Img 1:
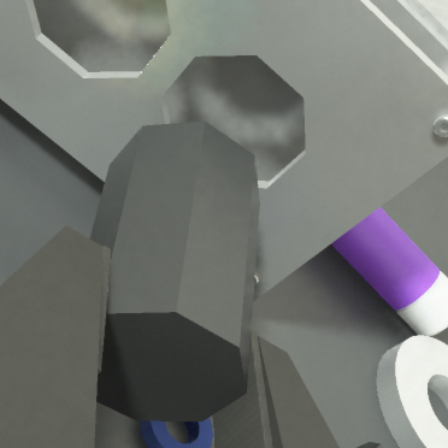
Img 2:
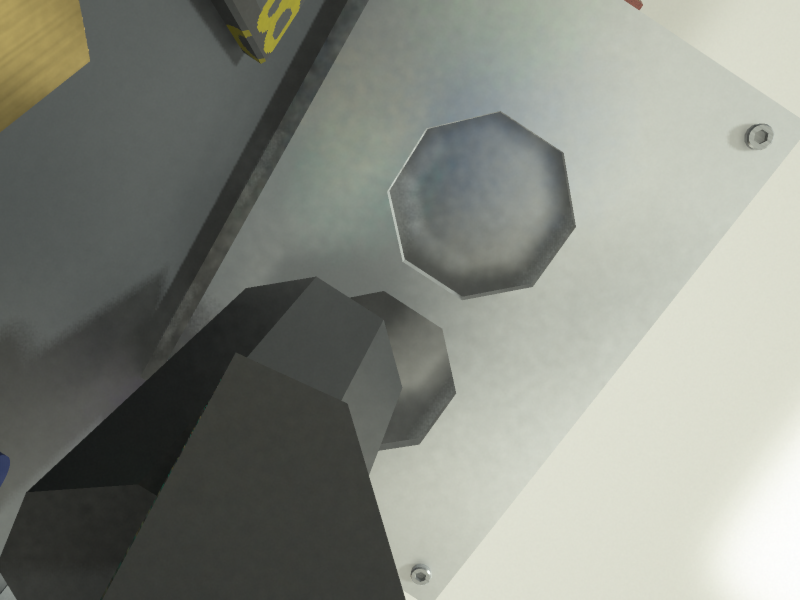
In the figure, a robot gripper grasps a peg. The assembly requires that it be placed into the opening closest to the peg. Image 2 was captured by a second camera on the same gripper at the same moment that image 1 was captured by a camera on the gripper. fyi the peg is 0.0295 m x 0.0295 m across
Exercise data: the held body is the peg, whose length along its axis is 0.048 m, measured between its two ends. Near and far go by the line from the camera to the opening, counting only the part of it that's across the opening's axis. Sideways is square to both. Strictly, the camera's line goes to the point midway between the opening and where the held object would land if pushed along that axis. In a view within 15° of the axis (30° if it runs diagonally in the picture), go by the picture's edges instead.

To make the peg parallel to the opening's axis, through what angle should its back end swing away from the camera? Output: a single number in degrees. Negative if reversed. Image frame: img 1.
-1

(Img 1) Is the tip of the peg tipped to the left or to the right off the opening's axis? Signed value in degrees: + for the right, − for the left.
-12

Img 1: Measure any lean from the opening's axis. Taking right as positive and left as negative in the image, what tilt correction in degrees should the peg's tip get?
12°

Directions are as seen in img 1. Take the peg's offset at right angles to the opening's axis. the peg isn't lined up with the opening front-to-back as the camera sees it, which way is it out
back, away from the camera

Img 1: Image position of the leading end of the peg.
(185, 184)

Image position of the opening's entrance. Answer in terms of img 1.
(232, 125)

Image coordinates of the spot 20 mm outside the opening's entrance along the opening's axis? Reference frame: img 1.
(206, 177)

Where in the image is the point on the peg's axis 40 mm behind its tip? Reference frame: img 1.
(160, 333)

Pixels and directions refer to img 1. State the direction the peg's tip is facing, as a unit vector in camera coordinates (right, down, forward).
[0.12, -0.77, 0.63]

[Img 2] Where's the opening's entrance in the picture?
(369, 375)

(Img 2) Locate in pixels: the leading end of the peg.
(307, 364)

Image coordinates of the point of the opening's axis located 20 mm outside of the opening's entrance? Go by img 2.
(347, 419)

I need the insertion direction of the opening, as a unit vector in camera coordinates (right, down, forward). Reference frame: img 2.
[0.12, -0.23, 0.97]

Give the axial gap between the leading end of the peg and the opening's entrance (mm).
12.4 mm

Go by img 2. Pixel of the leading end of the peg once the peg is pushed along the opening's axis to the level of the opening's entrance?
(325, 342)

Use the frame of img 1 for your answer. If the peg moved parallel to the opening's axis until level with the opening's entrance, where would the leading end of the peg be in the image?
(201, 152)
